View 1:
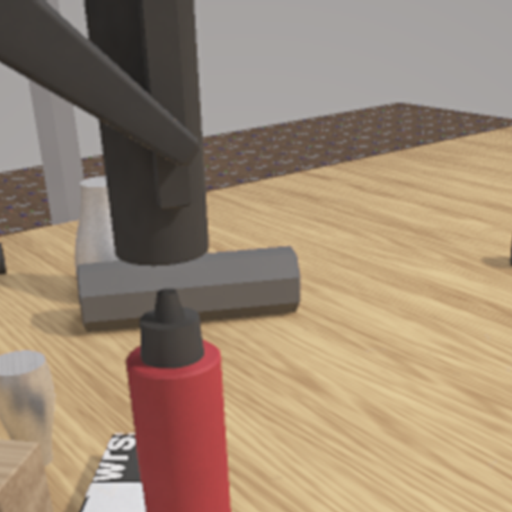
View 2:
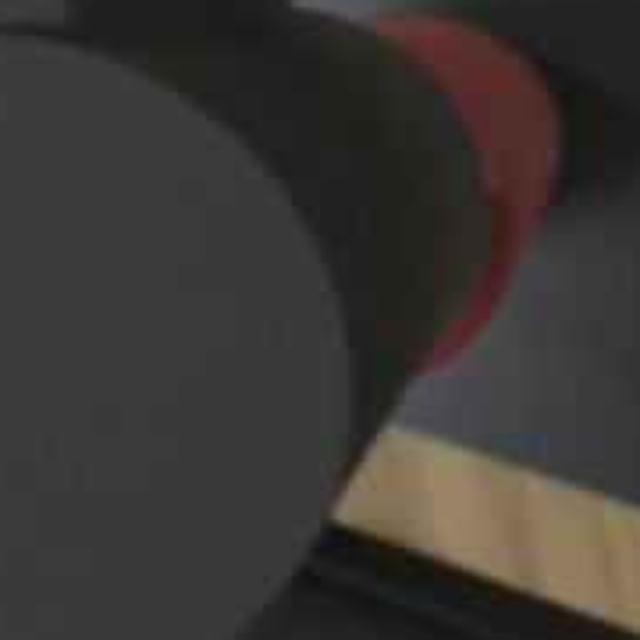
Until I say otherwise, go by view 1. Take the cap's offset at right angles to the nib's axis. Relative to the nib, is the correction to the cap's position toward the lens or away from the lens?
Away from the lens
